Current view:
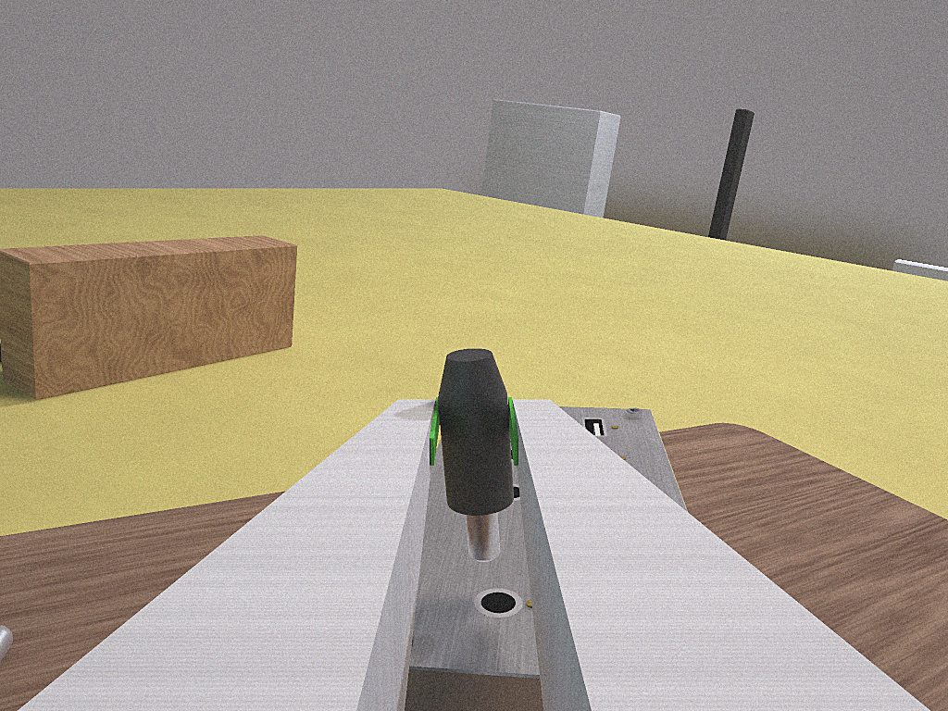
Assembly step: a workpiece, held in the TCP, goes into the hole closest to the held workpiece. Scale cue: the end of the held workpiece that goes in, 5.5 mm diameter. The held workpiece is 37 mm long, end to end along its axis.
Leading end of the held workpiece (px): (484, 556)
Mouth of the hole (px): (498, 602)
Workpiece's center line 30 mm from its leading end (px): (472, 394)
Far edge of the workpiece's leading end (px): (485, 550)
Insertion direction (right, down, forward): [0.00, 0.96, 0.28]
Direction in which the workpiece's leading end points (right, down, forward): [0.07, 0.96, 0.28]
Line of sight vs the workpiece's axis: 58.8 degrees
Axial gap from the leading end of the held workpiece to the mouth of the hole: 8.4 mm
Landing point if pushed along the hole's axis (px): (484, 598)
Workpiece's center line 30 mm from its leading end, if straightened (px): (485, 393)

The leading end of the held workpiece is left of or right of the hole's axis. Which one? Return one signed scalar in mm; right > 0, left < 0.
-2.4

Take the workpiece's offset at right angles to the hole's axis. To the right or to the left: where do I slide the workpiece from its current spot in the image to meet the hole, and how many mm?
To the right, 2.4 mm

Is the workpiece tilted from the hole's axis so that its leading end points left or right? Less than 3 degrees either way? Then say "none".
Right

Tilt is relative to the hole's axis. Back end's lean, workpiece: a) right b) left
b

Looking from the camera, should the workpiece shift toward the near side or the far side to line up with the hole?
Near side

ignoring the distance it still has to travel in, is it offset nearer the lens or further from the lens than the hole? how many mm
further from the lens, 1.3 mm

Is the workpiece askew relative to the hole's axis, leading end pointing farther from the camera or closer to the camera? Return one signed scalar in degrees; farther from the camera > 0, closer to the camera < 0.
-0.2
